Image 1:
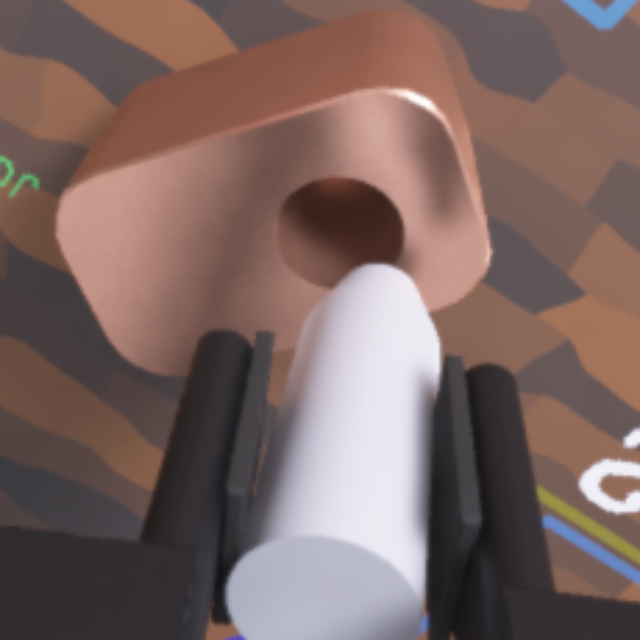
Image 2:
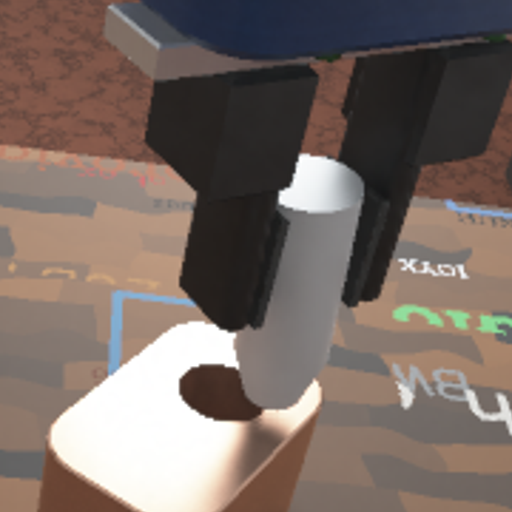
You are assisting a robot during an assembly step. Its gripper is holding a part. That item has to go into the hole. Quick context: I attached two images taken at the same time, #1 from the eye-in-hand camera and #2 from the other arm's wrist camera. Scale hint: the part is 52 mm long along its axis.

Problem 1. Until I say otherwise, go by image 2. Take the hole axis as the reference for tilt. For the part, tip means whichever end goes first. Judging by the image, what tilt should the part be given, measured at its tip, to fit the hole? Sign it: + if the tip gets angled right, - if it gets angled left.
-4.0°
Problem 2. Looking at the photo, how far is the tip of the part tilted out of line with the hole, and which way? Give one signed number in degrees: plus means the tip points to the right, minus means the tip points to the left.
4.0°
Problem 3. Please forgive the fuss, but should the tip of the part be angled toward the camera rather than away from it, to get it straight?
Yes
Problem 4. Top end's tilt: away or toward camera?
toward
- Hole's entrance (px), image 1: (339, 234)
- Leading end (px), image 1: (378, 298)
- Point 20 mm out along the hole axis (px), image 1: (332, 316)
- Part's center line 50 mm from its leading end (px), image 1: (326, 592)
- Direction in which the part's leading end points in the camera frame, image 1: [0.12, -0.37, 0.92]
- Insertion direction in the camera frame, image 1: [0.02, -0.38, 0.92]
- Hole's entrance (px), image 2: (222, 392)
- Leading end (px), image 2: (272, 390)
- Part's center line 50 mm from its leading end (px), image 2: (309, 191)
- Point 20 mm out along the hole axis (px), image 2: (240, 318)
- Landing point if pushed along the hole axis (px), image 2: (268, 406)
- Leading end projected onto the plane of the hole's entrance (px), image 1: (378, 281)
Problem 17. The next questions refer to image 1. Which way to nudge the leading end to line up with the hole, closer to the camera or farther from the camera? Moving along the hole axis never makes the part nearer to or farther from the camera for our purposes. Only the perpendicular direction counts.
Closer
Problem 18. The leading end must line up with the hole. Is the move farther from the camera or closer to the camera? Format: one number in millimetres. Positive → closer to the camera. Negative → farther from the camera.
7.9
